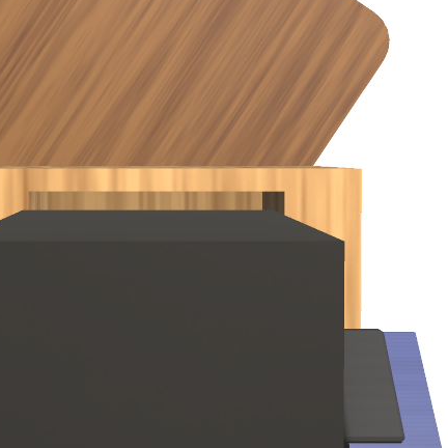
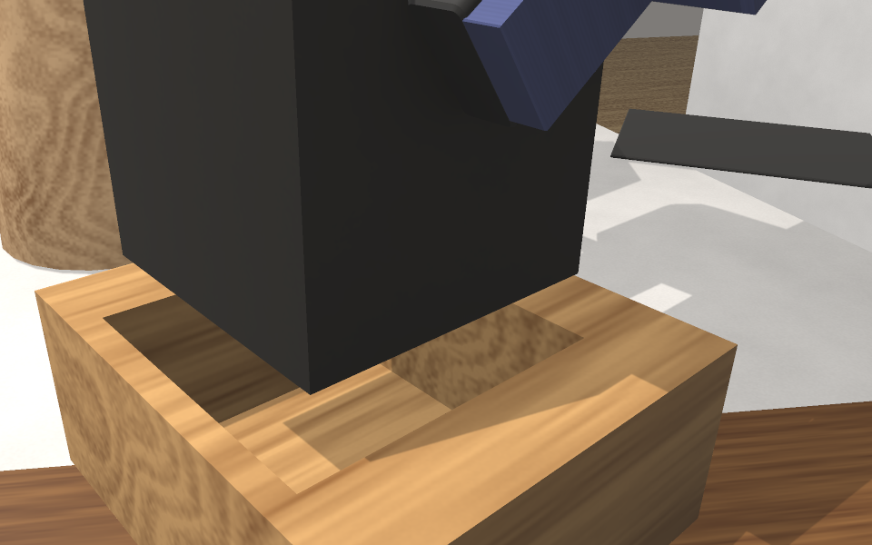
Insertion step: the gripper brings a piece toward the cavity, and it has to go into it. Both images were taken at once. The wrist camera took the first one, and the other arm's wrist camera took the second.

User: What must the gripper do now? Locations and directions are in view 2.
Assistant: It's lined up and straight, so guide it straight in.
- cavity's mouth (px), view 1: (156, 318)
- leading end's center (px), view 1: (147, 334)
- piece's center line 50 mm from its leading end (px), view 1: (148, 425)
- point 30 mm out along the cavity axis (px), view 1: (158, 356)
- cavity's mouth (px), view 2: (342, 327)
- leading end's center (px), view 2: (349, 264)
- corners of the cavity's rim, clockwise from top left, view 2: (102, 317), (368, 233), (584, 337), (296, 494)
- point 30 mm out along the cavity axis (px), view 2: (338, 158)
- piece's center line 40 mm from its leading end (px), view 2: (344, 6)
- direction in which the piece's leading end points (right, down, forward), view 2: [-0.03, 0.90, 0.43]
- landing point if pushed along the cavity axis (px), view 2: (350, 331)
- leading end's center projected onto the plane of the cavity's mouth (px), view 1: (147, 320)

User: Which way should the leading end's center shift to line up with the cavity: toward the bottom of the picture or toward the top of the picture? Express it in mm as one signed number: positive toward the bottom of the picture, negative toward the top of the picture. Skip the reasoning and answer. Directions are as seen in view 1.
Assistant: 0
